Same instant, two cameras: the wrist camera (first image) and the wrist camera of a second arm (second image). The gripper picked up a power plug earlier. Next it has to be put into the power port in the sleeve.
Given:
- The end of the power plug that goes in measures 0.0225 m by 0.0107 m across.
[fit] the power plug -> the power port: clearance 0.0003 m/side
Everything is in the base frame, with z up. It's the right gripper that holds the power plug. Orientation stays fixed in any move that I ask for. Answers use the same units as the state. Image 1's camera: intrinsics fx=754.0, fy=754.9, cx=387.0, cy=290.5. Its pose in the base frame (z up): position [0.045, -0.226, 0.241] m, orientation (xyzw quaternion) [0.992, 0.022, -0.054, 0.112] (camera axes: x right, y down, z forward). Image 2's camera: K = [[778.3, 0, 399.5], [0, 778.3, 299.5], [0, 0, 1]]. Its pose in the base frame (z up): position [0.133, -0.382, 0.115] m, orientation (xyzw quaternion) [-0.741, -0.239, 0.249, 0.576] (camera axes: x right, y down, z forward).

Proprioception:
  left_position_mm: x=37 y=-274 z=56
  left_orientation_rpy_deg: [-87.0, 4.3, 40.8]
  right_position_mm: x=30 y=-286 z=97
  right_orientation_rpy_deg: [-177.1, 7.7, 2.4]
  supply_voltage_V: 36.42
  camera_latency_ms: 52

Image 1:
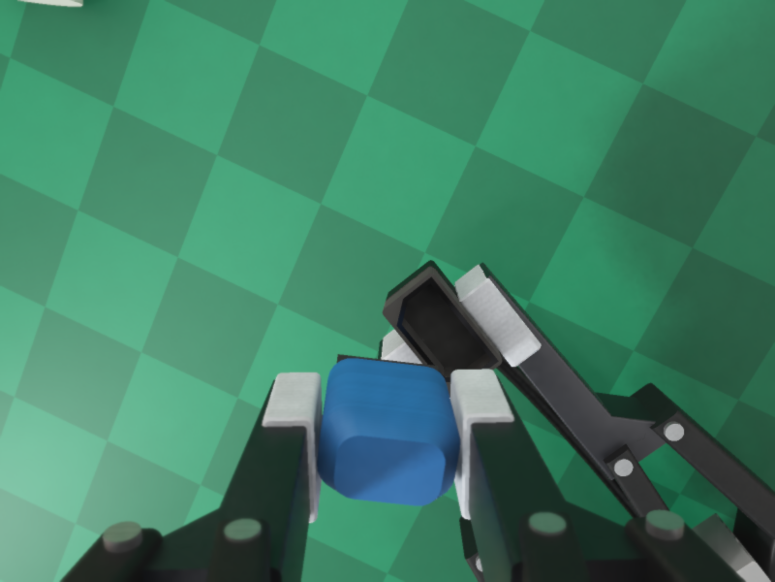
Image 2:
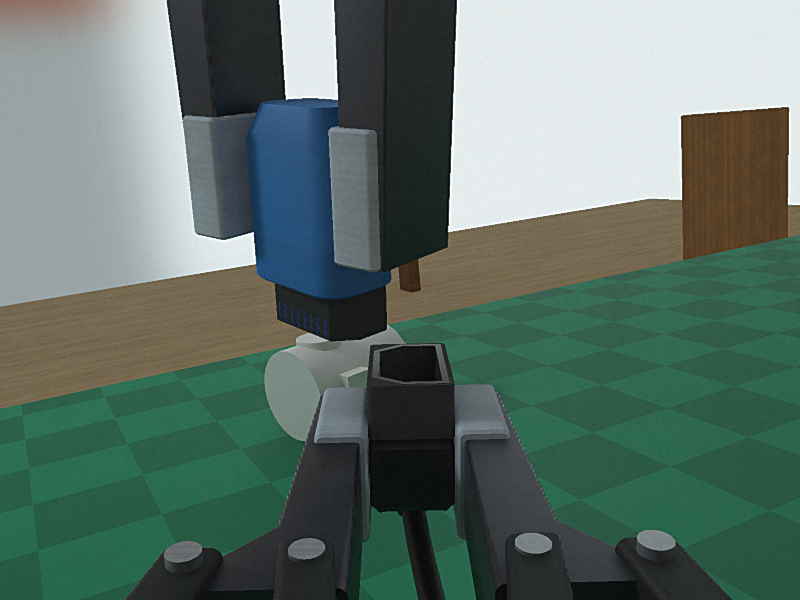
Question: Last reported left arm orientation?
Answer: [-87.0, 4.3, 40.8]
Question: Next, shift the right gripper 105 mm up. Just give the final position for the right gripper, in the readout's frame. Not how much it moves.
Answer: x=30 y=-286 z=202
